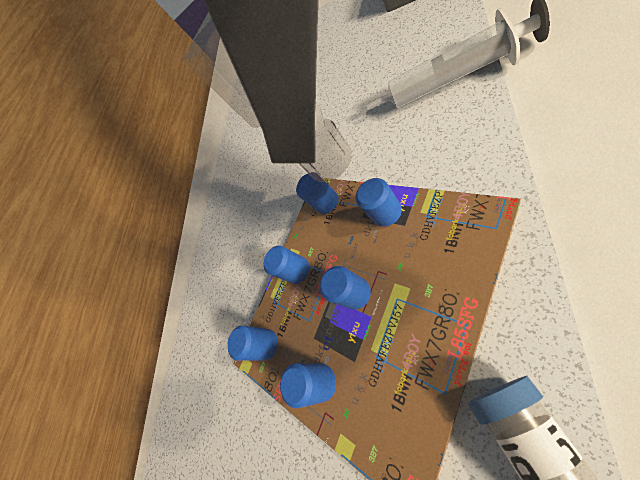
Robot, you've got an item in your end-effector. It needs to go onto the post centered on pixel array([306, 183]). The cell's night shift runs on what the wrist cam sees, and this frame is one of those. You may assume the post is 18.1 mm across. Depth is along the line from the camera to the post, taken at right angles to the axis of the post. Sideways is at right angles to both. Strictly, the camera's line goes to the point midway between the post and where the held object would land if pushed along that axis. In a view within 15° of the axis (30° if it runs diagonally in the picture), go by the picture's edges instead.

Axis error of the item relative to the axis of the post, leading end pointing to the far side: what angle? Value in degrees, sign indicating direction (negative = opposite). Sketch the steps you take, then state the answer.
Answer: If it were straight, the item would be seen about 48° from end-on
It's seen about 46° from end-on
Its tail end leans 48 - 46 = 2° to the near side, so its leading end points to the far side
Final answer: 2
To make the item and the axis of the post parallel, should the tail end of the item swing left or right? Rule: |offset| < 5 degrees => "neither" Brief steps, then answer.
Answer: Leading end at (329, 161)
10 mm back along its center line: (321, 150)
If it were straight, that would be at (320, 150)
The difference has a component of 0.3 px right
At about 1.96 px/mm, that's 0.3 / 1.96 = 0.2 mm
Its tail end leans asin(0.2 / 10) = 1° that way, so its leading end points left
Final answer: neither
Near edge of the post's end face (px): (311, 189)
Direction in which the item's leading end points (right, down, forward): [0.49, 0.34, 0.80]
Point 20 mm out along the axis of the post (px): (286, 164)
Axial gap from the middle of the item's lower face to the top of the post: 7.0 mm
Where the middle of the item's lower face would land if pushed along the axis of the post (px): (335, 168)
